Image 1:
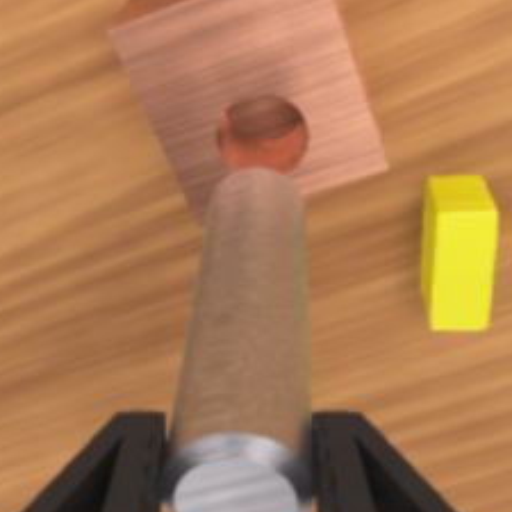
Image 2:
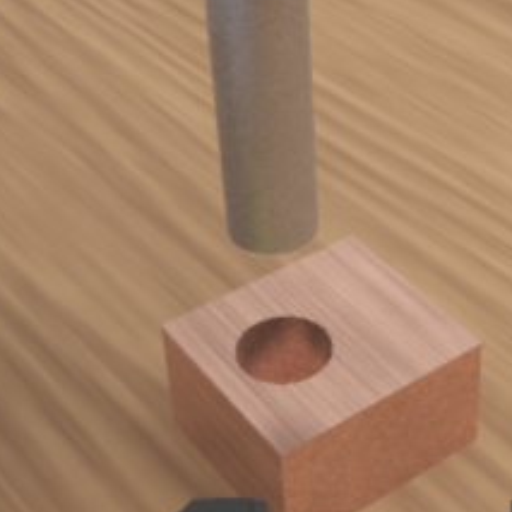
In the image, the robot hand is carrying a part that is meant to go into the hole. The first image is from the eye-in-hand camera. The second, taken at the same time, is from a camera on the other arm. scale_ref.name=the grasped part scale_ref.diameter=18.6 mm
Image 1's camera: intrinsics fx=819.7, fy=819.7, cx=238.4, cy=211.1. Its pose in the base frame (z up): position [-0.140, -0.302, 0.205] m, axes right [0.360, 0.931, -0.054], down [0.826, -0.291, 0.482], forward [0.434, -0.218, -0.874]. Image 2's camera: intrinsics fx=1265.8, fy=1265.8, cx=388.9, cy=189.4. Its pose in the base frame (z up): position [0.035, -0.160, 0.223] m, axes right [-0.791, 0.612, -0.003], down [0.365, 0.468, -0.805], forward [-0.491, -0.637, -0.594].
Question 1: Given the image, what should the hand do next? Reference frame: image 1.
It's lined up and straight, so push it straight in.

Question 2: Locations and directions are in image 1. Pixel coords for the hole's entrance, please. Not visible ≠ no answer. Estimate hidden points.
(262, 137)

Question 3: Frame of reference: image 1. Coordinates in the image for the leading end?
(257, 205)

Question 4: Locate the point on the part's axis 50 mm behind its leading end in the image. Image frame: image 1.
(245, 371)

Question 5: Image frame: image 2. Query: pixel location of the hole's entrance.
(284, 349)

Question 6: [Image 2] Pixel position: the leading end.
(273, 233)

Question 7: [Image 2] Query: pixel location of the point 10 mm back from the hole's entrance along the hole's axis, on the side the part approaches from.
(281, 315)

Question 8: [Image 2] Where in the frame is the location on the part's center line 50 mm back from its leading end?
(257, 14)

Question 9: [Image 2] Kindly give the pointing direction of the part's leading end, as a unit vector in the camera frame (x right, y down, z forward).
[0.00, 0.81, 0.59]

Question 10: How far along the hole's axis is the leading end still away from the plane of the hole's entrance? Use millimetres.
32.4 mm

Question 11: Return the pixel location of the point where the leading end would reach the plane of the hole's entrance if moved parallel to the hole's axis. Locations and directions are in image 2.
(282, 349)

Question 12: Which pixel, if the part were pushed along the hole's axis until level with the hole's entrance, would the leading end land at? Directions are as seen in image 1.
(262, 138)

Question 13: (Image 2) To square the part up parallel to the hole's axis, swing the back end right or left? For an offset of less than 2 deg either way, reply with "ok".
ok
